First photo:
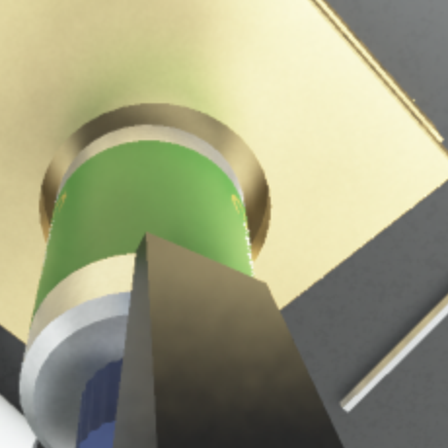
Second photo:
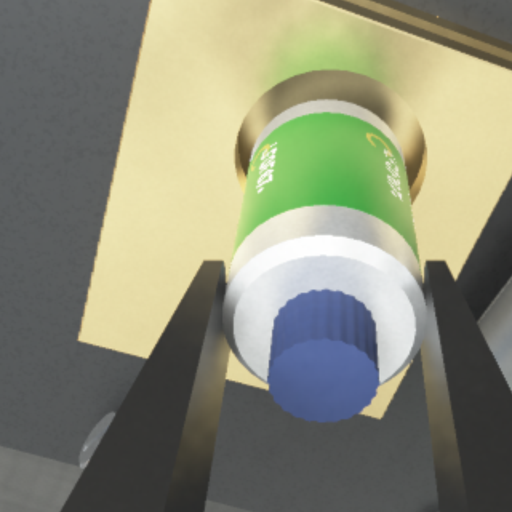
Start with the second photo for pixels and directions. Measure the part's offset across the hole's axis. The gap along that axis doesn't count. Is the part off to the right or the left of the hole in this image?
The left
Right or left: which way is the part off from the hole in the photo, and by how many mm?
Left, 0.7 mm
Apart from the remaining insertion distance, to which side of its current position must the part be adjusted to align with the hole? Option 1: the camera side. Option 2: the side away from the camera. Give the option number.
1
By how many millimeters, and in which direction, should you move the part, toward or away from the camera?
1.3 mm toward the camera
